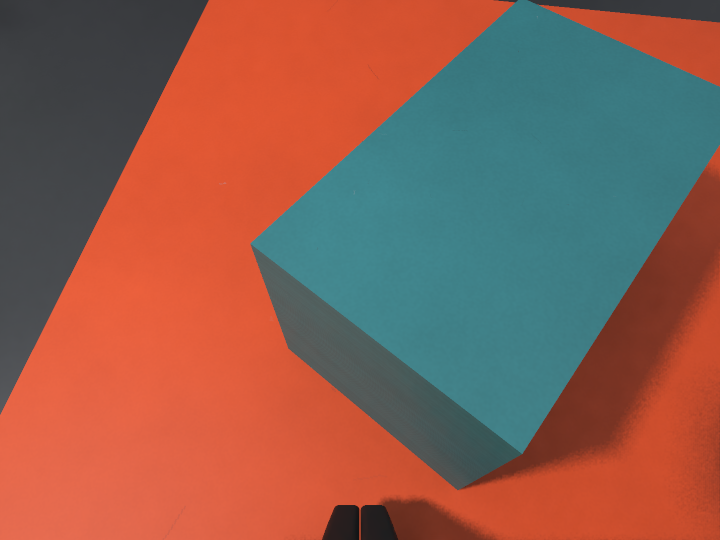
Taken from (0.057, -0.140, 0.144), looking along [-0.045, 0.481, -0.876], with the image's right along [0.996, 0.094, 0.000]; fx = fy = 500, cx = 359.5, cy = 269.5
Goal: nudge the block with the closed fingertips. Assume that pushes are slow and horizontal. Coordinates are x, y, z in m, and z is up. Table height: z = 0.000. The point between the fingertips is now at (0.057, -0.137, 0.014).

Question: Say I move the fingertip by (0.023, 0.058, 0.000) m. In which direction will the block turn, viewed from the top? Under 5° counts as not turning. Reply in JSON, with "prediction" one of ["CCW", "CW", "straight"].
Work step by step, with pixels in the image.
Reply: The push goes from (360, 530) to (458, 309).
In the image, it goes mostly up.
The center of mass is at (490, 239). Projected to the push's height, it's at (477, 269).
The push's line passes through the center of mass.
Pushing up, through the center of mass, slides it with almost no turn.
Answer: {"prediction": "straight"}
